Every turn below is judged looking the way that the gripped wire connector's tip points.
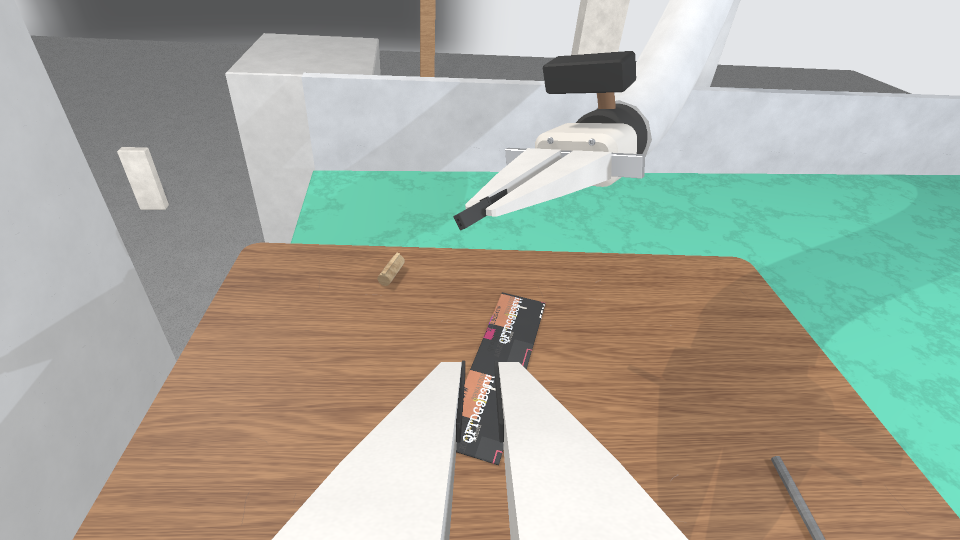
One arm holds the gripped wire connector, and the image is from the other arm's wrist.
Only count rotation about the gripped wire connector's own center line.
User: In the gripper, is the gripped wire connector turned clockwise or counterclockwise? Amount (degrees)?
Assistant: 25.2 deg clockwise
